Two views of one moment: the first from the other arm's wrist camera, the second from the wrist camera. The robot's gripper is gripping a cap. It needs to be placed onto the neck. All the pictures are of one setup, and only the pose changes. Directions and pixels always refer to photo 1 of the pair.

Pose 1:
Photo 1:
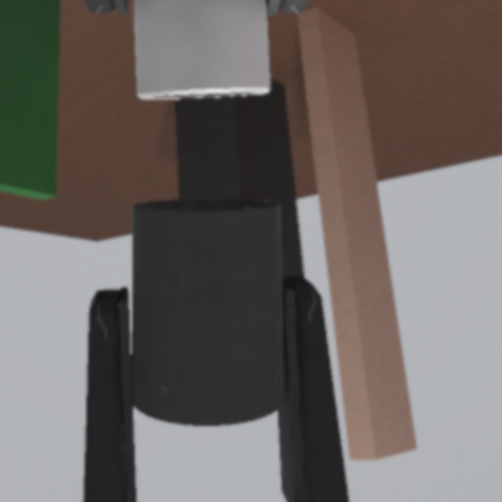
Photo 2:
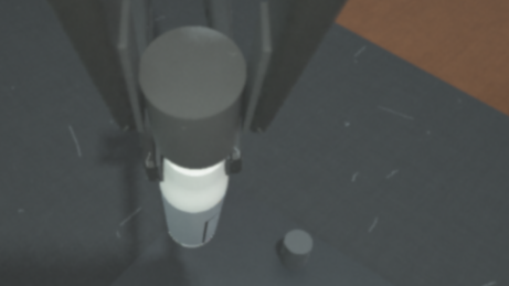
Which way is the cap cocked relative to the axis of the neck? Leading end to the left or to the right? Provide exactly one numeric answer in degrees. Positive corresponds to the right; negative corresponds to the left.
2

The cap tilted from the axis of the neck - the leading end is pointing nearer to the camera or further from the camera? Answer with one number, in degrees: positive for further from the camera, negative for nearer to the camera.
2

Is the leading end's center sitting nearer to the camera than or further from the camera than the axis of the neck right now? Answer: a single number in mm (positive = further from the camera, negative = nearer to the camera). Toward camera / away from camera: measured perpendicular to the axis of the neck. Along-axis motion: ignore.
3
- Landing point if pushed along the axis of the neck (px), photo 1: (201, 95)

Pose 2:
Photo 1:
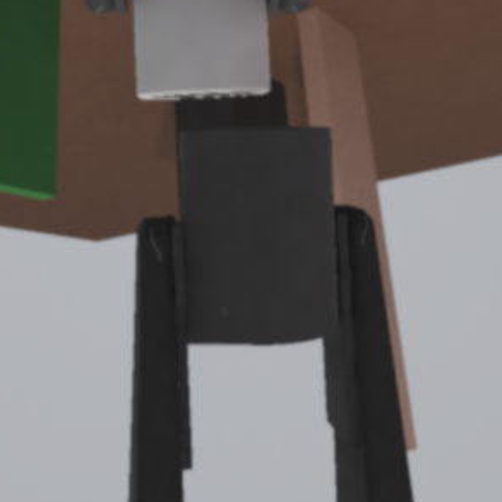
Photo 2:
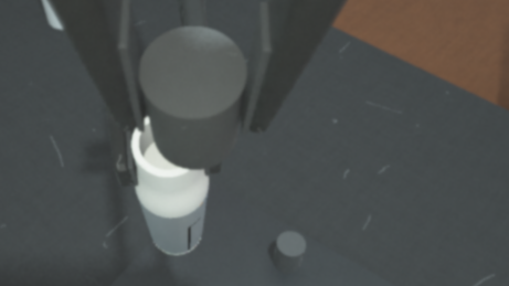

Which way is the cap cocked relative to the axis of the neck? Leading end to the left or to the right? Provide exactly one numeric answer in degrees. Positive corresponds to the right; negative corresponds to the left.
2

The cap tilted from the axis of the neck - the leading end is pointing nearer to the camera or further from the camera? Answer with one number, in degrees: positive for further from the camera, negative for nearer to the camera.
1

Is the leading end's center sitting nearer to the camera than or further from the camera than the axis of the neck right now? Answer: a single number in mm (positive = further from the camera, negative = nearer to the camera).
1
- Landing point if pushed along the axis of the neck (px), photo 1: (253, 92)

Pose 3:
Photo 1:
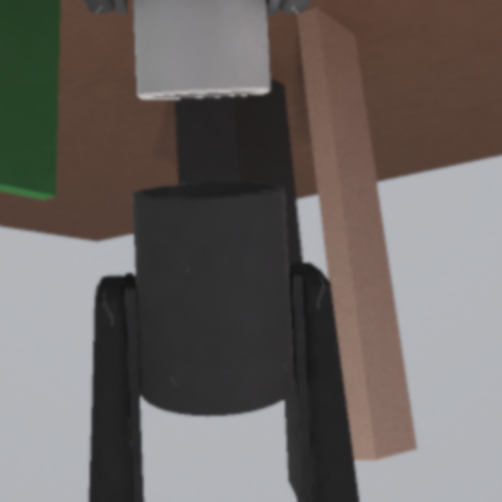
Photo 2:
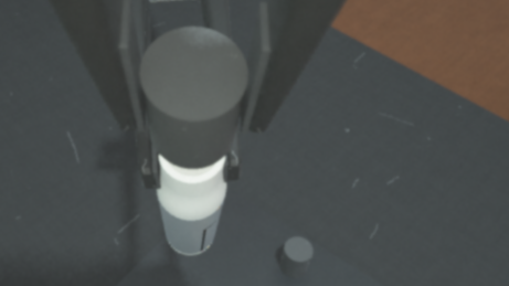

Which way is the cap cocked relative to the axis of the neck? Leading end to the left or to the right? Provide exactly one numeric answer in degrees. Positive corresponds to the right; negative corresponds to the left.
0

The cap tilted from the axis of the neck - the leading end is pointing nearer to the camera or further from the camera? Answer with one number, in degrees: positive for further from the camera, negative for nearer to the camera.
0

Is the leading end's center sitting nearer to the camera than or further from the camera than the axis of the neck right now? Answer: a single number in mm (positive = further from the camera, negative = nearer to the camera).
0
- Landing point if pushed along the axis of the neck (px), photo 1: (203, 95)
